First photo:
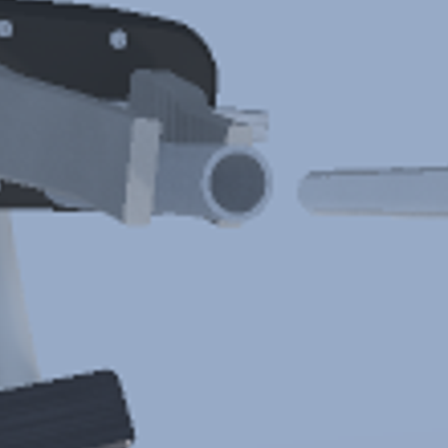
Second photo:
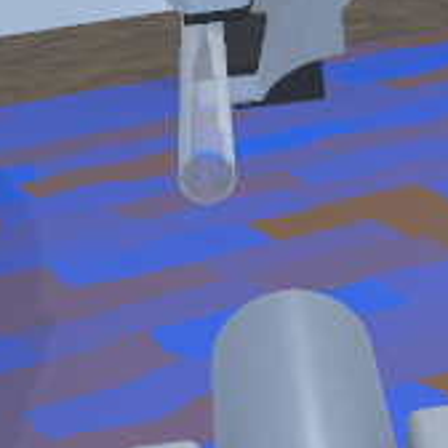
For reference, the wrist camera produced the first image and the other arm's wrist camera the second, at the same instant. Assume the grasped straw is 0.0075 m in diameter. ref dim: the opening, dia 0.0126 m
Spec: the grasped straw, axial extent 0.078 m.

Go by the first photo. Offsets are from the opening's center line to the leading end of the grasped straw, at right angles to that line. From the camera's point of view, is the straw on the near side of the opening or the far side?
The near side.

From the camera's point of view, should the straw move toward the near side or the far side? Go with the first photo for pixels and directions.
Toward the far side.

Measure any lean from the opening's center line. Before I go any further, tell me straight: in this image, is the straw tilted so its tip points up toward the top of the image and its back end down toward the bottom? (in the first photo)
No

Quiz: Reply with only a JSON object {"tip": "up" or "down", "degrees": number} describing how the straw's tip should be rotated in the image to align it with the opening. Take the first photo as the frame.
{"tip": "up", "degrees": 2}

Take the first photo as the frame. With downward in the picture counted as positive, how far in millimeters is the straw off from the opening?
+0.9 mm

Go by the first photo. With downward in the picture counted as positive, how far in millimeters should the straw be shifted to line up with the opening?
-0.9 mm

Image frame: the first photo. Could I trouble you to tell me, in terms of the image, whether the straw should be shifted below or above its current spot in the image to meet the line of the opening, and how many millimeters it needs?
Above, 0.9 mm
